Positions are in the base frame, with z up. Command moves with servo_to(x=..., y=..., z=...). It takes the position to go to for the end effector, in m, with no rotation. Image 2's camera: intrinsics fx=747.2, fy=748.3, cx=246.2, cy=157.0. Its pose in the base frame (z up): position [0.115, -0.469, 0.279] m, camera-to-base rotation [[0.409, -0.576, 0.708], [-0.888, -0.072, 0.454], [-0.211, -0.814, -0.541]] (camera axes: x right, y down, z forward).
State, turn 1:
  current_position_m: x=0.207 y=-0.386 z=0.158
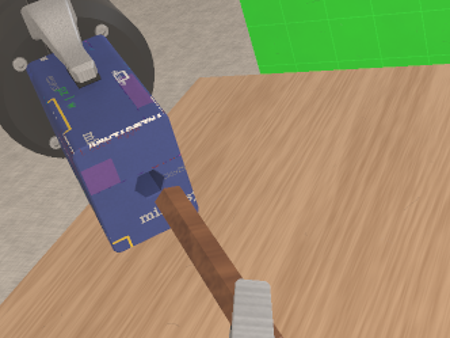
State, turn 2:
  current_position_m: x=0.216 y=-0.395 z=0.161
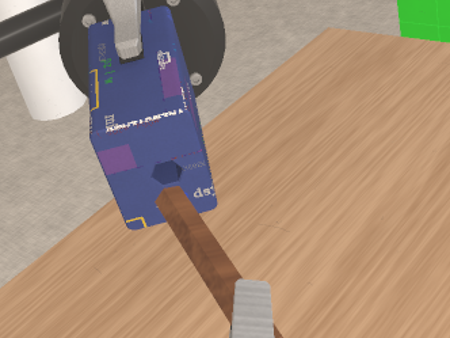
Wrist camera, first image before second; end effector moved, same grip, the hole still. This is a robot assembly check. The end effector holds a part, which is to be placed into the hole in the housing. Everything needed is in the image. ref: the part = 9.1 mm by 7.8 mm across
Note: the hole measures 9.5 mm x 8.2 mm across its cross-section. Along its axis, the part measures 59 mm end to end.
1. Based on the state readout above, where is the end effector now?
x=0.216 y=-0.395 z=0.161

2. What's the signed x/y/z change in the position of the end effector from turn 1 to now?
x=0.009 y=-0.009 z=0.003
